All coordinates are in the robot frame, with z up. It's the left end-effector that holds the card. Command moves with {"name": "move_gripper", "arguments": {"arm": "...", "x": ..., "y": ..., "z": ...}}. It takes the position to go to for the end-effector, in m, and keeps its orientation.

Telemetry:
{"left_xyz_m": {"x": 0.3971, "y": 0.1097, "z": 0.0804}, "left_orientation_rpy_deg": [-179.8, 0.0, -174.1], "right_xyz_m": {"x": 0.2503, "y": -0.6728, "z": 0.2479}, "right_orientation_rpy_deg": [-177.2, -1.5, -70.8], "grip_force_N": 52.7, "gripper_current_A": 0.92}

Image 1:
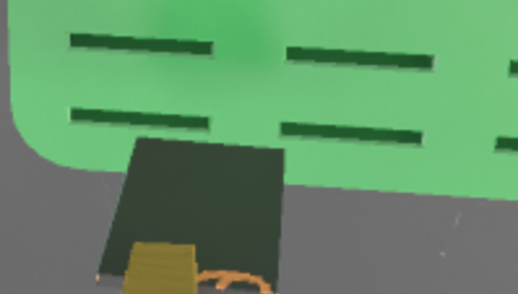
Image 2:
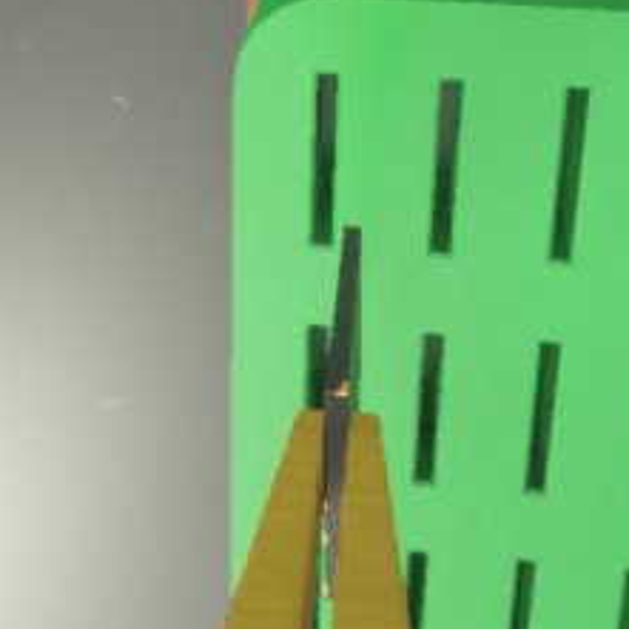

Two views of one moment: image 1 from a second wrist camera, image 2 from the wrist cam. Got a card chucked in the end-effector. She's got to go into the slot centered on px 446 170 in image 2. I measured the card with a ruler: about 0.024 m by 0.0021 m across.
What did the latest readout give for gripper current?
0.92 A
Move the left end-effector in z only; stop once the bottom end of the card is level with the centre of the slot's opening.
{"name": "move_gripper", "arguments": {"arm": "left", "x": 0.3971, "y": 0.1097, "z": 0.0675}}
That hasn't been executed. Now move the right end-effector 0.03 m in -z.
{"name": "move_gripper", "arguments": {"arm": "right", "x": 0.2503, "y": -0.6728, "z": 0.2179}}
